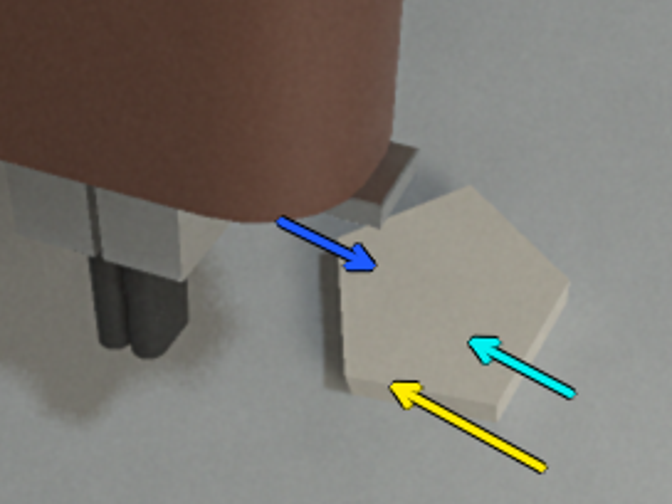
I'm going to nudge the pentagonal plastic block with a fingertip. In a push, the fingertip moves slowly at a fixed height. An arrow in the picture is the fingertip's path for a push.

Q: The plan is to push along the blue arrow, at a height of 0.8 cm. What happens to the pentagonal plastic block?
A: It slides along with almost no turn.
